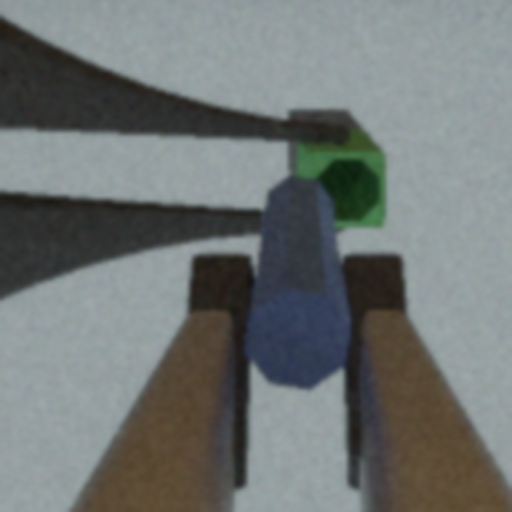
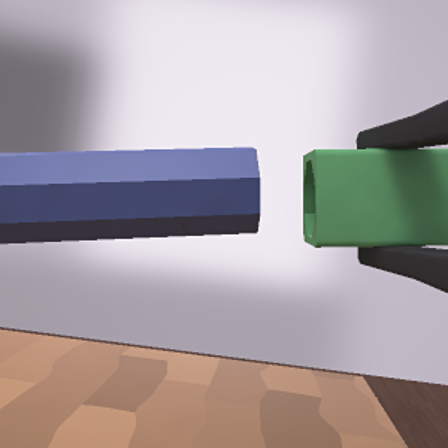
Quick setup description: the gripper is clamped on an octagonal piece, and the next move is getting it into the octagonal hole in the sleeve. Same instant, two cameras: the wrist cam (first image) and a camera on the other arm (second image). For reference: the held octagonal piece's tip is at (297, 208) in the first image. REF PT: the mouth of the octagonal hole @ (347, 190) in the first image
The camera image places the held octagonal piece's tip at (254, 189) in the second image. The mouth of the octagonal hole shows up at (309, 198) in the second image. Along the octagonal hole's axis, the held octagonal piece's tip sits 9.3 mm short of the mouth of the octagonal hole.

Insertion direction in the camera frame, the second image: [1.00, -0.01, 0.04]
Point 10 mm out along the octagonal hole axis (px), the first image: (353, 201)
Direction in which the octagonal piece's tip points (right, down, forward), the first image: [0.00, -0.24, 0.97]
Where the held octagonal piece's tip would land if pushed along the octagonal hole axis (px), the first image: (293, 198)
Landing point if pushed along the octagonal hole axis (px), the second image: (319, 188)
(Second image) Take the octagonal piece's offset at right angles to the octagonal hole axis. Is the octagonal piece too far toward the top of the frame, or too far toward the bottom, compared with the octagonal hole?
Too far toward the top
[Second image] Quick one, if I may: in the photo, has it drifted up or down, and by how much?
Up, 1.5 mm
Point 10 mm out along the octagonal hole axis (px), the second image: (247, 199)
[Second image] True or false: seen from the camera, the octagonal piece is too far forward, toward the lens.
True
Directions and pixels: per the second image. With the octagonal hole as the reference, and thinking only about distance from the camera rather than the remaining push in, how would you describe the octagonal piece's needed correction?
Further from the camera
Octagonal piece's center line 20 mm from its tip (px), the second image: (112, 194)
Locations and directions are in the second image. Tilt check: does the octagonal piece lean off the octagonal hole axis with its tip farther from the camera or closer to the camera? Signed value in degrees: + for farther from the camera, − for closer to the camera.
4
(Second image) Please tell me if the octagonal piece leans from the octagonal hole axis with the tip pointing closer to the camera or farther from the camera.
Farther
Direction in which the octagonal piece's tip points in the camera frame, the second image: [0.99, -0.04, 0.11]
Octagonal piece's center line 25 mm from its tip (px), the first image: (297, 237)
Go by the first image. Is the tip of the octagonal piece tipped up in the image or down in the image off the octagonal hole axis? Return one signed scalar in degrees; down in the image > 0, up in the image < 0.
1
